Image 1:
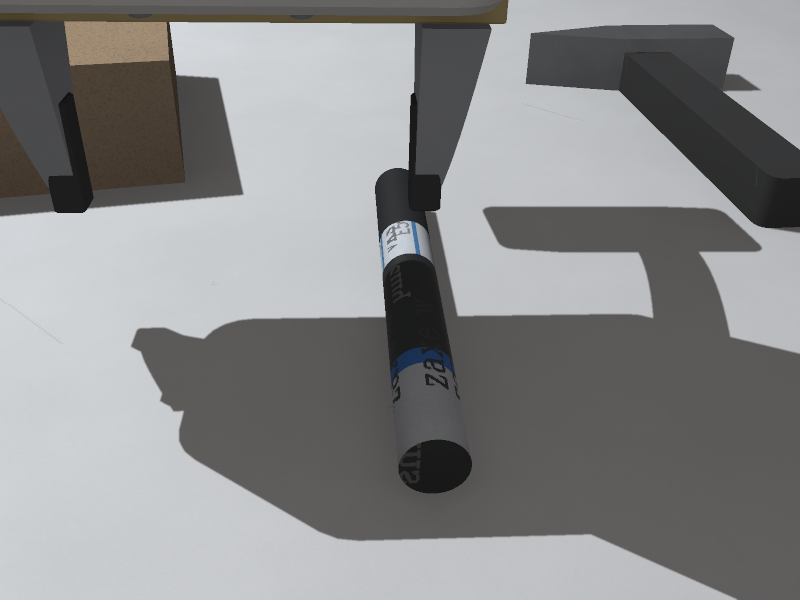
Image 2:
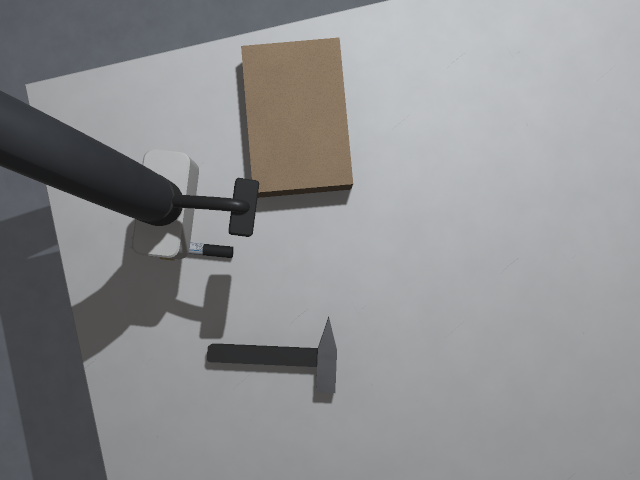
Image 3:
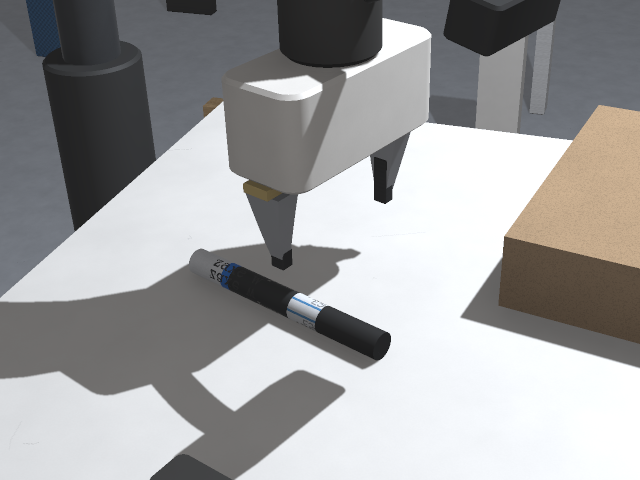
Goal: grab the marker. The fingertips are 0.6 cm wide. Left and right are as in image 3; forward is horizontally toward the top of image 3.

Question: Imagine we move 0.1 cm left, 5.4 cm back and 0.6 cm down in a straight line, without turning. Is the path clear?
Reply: Yes
